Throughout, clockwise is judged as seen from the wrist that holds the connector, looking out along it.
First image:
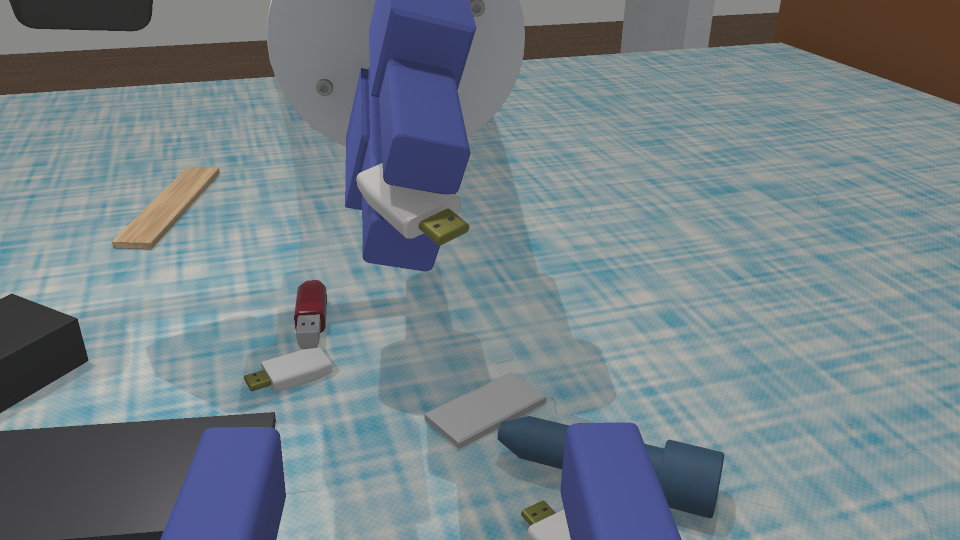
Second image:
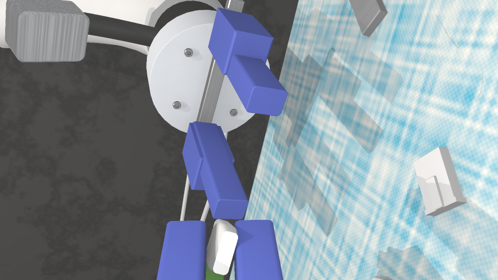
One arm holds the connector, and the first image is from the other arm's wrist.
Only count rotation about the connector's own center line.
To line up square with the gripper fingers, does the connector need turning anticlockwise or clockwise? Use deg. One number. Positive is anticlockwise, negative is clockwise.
17
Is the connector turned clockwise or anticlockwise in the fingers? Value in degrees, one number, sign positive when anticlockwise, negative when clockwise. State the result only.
-17
